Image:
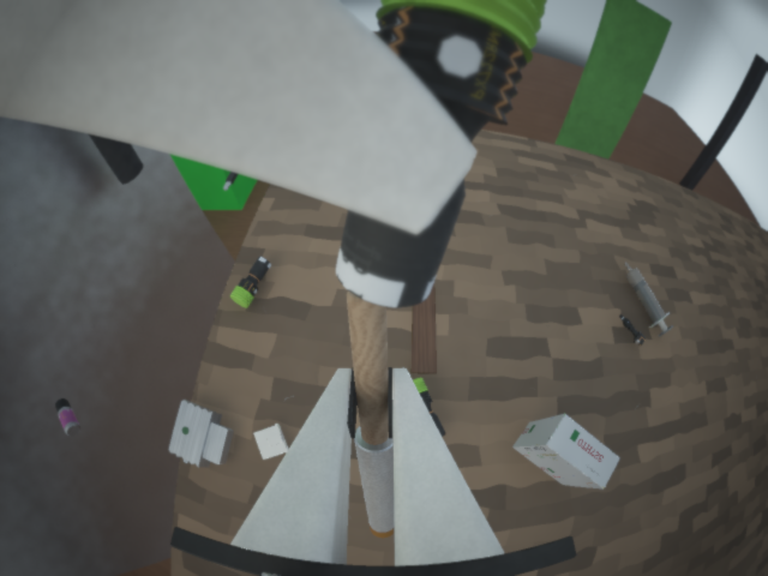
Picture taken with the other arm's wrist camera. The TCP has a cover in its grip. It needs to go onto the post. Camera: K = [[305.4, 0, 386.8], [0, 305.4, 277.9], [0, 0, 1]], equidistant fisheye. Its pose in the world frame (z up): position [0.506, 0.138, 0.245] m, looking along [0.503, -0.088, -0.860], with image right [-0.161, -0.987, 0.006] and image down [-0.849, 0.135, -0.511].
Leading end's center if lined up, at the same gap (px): (363, 236)
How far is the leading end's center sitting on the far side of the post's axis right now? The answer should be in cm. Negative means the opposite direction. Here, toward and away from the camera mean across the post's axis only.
-2.5
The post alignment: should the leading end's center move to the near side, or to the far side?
Far side
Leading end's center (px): (383, 278)
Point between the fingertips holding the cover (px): (425, 183)
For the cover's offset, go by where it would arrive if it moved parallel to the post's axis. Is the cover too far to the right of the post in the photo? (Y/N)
Y
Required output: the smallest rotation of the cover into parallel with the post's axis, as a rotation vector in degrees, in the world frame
[-11, 9, 9]
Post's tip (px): (366, 291)
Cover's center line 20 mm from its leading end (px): (419, 153)
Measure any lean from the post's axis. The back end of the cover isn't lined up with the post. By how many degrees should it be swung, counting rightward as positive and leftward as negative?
-15°
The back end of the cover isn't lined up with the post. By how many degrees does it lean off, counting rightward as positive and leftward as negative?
+15°
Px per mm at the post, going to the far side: 1.8
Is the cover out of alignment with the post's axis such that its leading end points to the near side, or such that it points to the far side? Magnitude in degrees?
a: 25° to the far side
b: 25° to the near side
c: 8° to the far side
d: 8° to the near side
c
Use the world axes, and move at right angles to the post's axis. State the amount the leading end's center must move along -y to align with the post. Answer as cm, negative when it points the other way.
-0.2
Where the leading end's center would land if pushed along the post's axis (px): (385, 350)
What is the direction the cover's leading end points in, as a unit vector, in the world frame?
[-0.42, 0.31, -0.85]
